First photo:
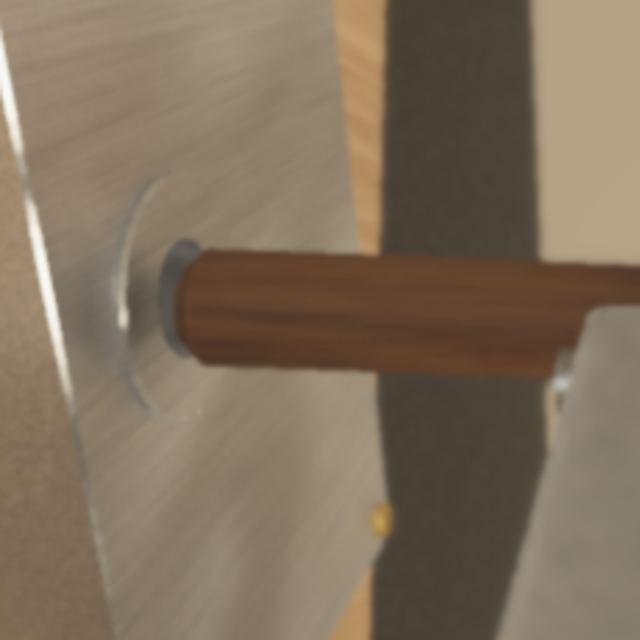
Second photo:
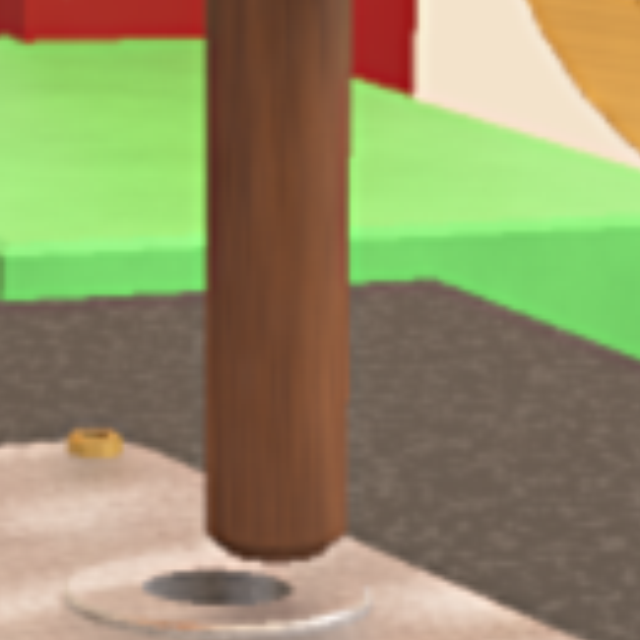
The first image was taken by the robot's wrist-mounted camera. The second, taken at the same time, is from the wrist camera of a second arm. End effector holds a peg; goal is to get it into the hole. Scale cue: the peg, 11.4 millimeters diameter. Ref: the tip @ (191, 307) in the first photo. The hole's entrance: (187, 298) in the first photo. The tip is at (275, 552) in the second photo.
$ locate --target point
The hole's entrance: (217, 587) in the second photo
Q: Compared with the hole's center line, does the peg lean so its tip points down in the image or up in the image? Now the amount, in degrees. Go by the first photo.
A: up, 1.1°

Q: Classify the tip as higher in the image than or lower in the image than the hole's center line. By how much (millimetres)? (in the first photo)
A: lower, 0.9 mm

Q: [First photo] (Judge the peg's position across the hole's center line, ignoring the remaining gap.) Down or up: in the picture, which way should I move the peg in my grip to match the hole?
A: up

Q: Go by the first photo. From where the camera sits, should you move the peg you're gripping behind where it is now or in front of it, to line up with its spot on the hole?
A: Behind

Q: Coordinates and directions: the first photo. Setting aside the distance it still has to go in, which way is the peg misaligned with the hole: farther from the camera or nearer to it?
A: Nearer

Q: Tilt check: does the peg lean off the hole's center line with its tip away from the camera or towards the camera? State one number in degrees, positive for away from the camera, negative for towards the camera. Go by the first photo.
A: -1.2

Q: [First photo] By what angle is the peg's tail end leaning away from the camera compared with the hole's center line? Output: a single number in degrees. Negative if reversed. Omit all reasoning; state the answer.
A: 1.2
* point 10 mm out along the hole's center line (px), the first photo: (288, 299)
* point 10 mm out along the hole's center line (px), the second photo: (220, 463)
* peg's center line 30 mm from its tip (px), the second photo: (277, 171)
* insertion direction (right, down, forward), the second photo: [-0.02, 0.94, 0.35]
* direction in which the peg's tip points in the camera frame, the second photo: [0.00, 0.94, 0.34]
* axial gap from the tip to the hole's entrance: 2.6 mm
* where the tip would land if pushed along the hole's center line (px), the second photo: (274, 584)
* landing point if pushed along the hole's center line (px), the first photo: (164, 306)

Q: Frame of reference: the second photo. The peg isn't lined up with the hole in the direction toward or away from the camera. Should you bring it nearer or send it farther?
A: Nearer

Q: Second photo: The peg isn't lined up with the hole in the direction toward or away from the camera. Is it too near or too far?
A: Too far
